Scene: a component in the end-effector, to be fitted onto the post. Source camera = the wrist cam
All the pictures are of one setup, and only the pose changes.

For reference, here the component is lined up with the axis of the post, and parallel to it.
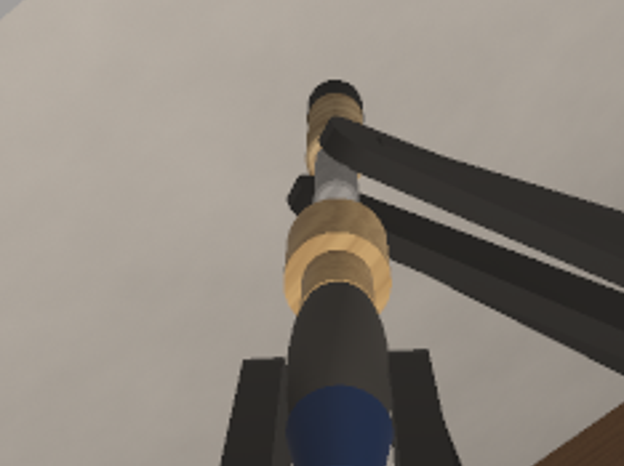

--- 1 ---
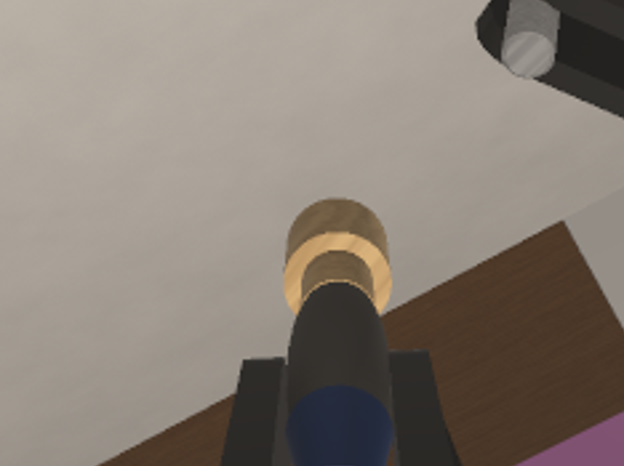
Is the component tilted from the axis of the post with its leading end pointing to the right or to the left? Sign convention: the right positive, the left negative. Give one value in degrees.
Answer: -7

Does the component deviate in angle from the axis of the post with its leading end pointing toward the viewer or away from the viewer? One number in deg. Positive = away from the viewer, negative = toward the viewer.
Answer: 20

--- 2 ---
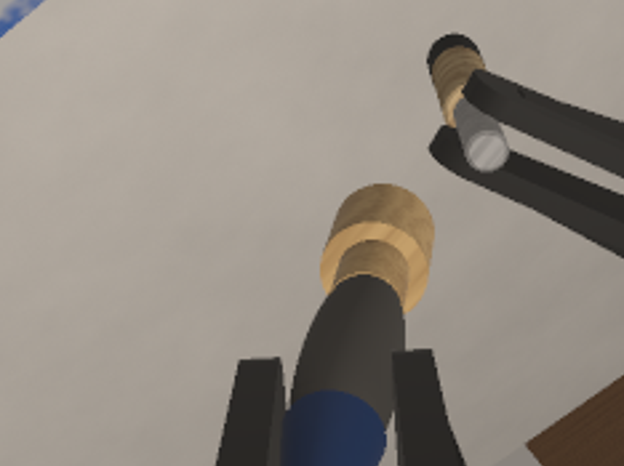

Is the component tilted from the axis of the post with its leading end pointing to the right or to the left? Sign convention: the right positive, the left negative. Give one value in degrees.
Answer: 7

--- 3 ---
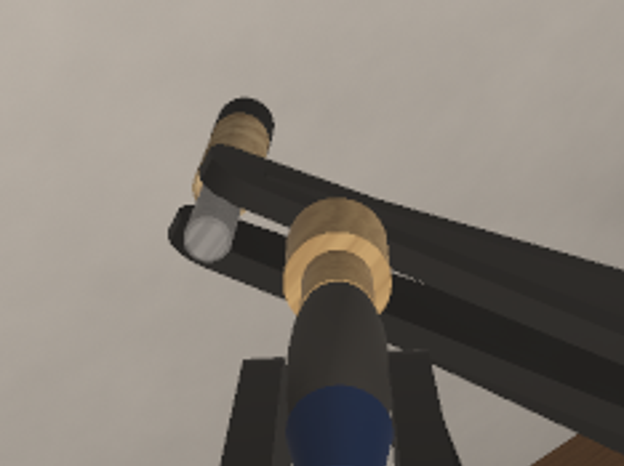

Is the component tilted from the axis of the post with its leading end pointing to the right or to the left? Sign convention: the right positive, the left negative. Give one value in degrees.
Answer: -1

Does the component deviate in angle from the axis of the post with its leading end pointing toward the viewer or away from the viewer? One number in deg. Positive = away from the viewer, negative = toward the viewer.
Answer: 1

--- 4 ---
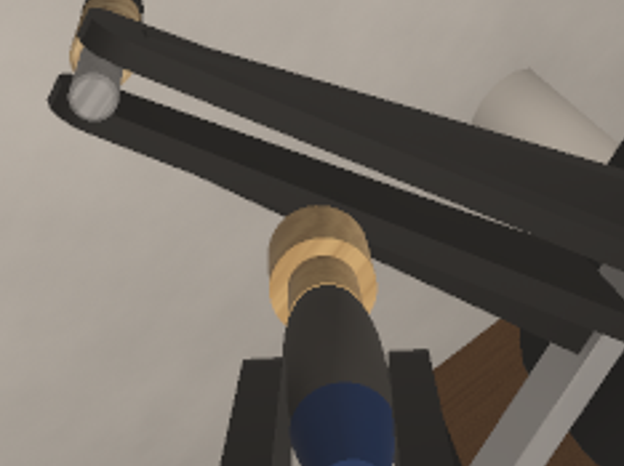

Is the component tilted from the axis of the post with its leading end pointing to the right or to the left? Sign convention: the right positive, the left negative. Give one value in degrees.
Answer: 3

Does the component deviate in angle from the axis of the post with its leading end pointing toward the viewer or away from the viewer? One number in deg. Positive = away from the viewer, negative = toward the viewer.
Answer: 3

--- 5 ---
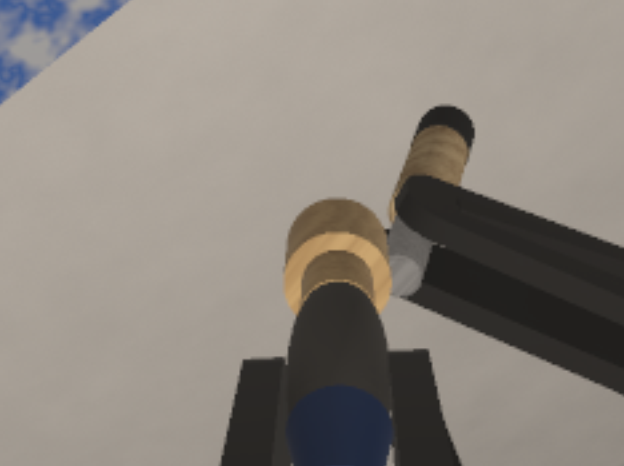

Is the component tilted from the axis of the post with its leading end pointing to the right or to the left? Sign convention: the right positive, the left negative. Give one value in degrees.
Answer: -8

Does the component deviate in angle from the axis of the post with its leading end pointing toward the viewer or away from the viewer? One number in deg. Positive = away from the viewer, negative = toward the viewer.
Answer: 9

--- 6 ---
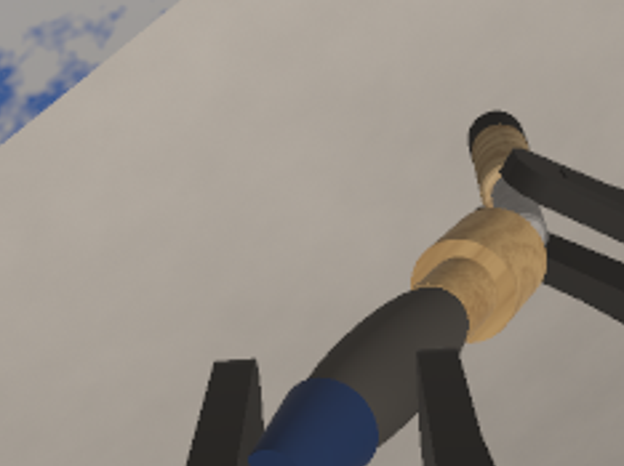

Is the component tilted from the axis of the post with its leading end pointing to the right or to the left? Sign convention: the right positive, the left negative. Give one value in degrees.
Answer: 21

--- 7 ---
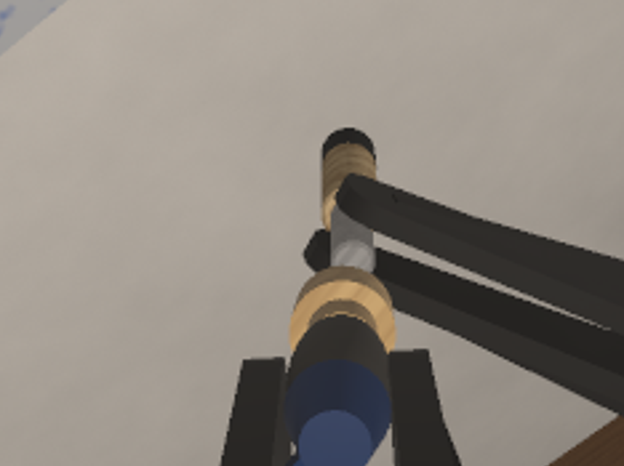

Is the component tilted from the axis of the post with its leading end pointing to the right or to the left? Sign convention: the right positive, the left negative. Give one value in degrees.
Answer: 1

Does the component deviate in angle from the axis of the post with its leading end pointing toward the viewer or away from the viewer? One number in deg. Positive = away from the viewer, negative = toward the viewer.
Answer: 13
